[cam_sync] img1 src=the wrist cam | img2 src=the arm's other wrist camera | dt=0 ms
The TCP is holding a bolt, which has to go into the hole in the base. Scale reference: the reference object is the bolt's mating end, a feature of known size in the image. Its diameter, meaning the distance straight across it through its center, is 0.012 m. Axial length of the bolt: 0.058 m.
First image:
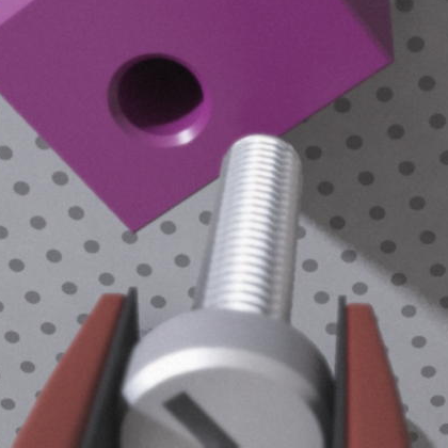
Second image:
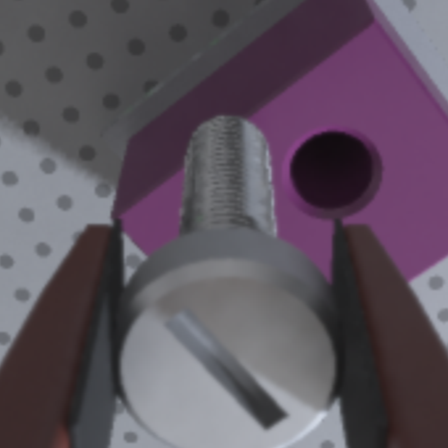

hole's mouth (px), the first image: (159, 101)
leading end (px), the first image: (262, 168)
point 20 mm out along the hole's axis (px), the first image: (137, 165)
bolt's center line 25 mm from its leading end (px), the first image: (248, 264)
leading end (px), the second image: (227, 152)
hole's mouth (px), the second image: (332, 173)
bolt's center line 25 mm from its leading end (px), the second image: (227, 225)
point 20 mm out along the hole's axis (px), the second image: (344, 228)
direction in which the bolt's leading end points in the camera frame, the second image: [0.00, -0.47, 0.88]
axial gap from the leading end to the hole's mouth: 7.9 mm
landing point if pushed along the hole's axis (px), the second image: (227, 134)
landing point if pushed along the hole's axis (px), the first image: (266, 143)
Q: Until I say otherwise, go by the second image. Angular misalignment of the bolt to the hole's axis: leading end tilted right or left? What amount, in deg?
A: 0°
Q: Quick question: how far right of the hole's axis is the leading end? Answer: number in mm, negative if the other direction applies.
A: -15.0
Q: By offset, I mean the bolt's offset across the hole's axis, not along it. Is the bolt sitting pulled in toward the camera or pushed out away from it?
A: Pulled in toward the camera, 8.6 mm.
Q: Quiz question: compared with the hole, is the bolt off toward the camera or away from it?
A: Toward it
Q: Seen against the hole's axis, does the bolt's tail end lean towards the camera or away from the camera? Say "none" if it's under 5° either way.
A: none
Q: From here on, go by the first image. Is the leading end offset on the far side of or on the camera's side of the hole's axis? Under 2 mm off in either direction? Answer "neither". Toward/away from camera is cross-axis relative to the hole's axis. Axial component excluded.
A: far side
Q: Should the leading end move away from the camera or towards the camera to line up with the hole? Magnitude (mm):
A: 2.8 mm towards
